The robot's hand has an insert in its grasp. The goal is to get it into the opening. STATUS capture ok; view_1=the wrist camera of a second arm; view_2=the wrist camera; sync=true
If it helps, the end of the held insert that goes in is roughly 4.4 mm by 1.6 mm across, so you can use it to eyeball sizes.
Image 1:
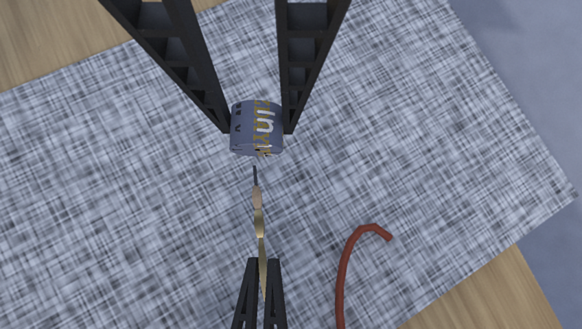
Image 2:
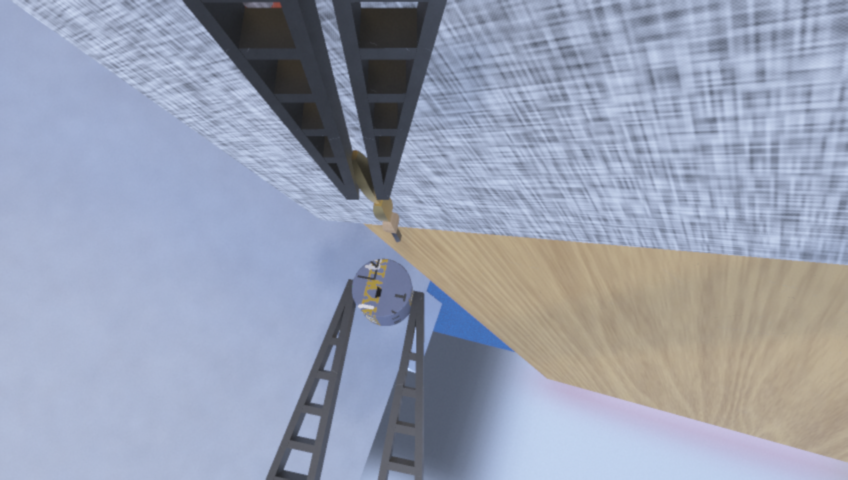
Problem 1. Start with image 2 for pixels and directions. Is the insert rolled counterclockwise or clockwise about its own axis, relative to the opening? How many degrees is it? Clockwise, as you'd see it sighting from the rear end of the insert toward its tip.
1° clockwise
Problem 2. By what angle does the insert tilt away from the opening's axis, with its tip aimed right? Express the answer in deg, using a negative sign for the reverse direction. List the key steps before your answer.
Tip at [399, 238]
50 mm back along its center line: [370, 183]
If it were straight, that would be at [387, 185]
The difference has a component of 15.6 px left
At about 3.01 px/mm, that's 15.6 / 3.01 = 5.2 mm
Its rear end leans asin(5.2 / 50) = 6° that way, so its tip points right
Final answer: 6
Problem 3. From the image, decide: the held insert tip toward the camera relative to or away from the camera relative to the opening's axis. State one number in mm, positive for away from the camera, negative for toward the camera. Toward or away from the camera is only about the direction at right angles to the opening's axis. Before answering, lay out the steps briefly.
Image 2: tip at [399, 238], opening at [378, 292]
Image 1: tip at [254, 165], opening at [257, 149]
Let g be the gap along the axis, d the offset away from image 2's camera, and s the offset to the right in image 2
s ≈ 15.6 mm
In image 2 it looks 16.8 mm out along the axis: 0.27 g + 0.95 d - 0.13 s = 16.8
In image 1 it looks 8.6 mm out along the axis: 0.97 g + 0.19 d + 0.14 s = 8.6
Solving: g = 2.9 mm, d = 19.0 mm
Final answer: 19.0
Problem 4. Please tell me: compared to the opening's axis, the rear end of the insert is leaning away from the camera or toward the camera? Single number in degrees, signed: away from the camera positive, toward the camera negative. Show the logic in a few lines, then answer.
If it were straight, the insert would be seen about 21° from end-on
It's seen about 24° from end-on
Its rear end leans 24 - 21 = 3° away from the camera, so its tip points toward the camera
Final answer: 3
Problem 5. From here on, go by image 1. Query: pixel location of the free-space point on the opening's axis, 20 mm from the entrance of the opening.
[255, 192]
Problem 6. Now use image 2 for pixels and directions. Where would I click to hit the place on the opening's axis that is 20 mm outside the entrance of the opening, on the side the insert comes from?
[372, 279]
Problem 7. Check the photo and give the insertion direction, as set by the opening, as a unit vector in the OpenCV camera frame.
[0.03, 0.35, 0.94]
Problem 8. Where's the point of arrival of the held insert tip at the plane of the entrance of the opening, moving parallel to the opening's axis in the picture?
[400, 240]
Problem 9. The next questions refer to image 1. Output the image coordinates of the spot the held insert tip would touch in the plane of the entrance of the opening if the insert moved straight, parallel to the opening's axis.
[254, 160]
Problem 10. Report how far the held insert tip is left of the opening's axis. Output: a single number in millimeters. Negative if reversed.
1.2
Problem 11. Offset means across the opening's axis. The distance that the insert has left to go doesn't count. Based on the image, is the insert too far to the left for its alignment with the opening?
Yes
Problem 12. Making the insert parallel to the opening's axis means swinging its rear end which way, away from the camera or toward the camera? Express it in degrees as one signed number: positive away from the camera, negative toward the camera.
1
